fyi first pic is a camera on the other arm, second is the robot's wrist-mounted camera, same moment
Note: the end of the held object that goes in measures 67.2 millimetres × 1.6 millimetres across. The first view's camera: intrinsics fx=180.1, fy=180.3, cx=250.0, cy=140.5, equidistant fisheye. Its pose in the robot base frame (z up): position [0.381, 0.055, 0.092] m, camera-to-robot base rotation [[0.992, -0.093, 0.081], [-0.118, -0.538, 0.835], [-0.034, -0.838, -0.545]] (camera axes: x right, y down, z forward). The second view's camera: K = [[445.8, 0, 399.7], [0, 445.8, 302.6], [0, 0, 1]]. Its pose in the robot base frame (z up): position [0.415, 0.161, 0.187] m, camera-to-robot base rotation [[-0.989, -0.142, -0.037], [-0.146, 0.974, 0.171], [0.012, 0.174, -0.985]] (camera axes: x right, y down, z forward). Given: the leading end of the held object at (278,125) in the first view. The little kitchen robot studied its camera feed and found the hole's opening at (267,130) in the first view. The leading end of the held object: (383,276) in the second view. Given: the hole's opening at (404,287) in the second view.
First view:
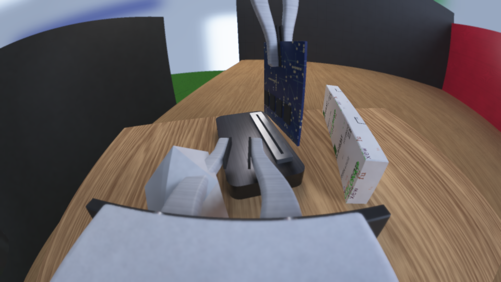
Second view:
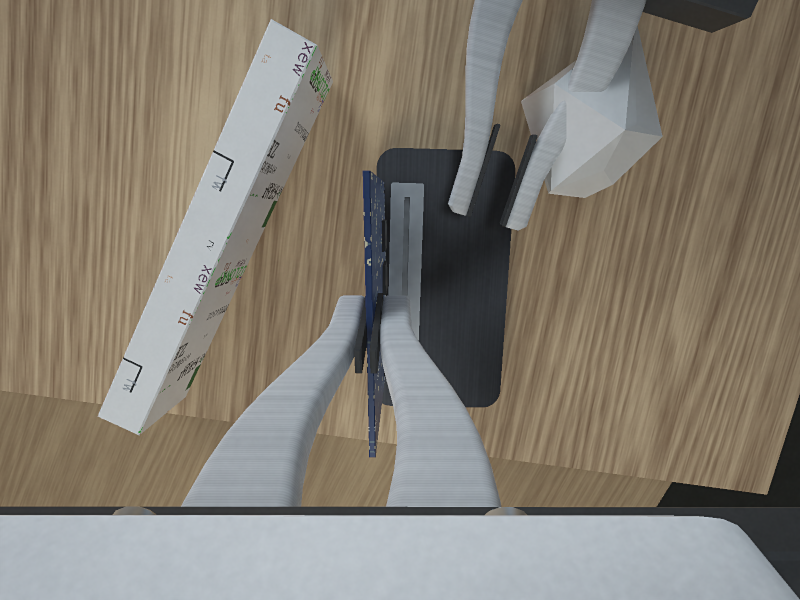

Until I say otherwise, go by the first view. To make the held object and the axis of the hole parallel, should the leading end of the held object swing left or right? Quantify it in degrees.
0.1° right

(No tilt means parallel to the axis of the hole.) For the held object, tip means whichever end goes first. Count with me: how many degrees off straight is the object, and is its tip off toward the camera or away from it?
3.3 degrees, toward the camera.

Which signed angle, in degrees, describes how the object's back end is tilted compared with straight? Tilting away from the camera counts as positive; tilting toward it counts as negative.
+3.3°

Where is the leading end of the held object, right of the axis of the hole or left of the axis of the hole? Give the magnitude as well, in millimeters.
9.2 mm right

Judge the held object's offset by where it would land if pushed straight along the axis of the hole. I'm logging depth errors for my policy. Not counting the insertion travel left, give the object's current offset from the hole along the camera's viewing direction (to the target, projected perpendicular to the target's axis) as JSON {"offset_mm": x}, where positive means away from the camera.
{"offset_mm": -1.5}

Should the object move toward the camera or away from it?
away

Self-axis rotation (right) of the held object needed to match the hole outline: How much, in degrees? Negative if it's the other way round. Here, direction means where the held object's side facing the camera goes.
-1.8

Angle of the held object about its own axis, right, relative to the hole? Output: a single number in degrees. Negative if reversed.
1.8
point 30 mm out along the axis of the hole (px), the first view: (267,96)
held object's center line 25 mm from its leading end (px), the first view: (279,96)
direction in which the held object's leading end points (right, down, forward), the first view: [0.03, 0.87, 0.50]
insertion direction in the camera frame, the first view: [0.03, 0.84, 0.55]
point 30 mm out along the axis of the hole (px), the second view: (406,300)
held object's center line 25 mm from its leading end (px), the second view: (379,289)
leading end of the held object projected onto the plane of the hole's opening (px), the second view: (383,274)
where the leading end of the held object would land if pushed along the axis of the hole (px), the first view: (278,131)

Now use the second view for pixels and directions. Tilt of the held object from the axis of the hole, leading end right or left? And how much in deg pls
1.3° right

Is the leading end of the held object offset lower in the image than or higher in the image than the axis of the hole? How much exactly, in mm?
4.9 mm higher

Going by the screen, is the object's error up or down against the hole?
The error is up on the screen.
